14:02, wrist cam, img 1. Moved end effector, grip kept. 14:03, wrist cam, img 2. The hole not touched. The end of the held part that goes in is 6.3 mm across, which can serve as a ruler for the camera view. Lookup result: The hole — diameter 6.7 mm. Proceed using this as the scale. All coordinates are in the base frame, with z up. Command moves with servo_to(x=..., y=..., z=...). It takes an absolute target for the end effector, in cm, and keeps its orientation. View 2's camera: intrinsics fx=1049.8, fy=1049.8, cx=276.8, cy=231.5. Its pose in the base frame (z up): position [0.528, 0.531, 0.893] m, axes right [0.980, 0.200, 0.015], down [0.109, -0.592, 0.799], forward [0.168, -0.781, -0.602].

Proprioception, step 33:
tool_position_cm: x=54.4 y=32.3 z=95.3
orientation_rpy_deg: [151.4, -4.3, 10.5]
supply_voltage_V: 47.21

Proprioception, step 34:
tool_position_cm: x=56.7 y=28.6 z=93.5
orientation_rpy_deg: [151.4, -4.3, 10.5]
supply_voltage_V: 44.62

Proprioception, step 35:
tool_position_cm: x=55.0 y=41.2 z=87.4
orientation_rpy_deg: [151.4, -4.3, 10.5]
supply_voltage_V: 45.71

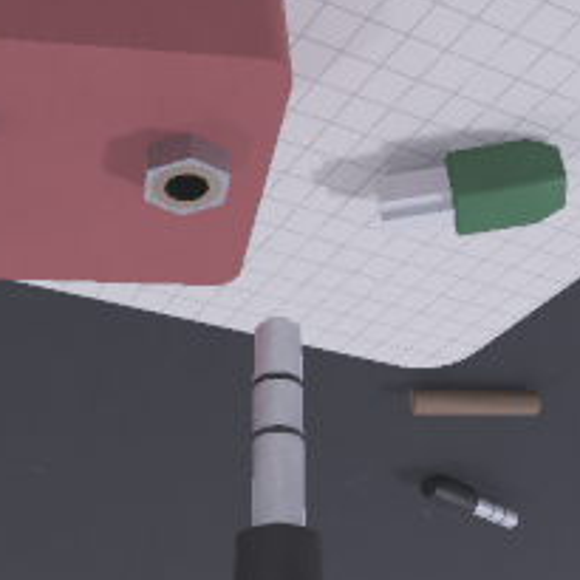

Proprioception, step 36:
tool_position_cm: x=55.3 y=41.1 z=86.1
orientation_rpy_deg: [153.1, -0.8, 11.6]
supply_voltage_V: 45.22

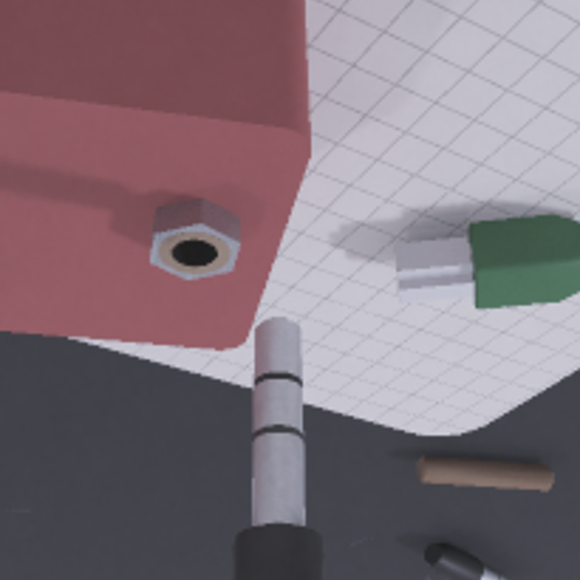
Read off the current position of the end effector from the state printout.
x=55.3 y=41.1 z=86.1
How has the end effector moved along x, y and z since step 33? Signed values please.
x=0.9 y=8.8 z=-9.2
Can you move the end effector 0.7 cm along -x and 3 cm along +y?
servo_to(x=54.6, y=44.1, z=86.1)
